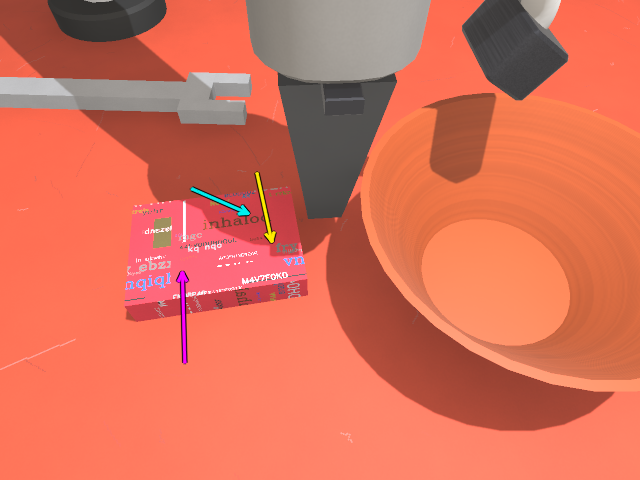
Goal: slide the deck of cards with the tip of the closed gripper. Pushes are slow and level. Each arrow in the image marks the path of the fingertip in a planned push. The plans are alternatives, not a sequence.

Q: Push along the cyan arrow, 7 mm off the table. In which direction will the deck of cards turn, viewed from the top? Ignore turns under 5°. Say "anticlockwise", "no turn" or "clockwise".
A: clockwise

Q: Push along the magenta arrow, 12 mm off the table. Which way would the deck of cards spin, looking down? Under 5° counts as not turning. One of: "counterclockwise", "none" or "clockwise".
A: clockwise

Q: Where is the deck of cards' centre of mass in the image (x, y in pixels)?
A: (218, 249)
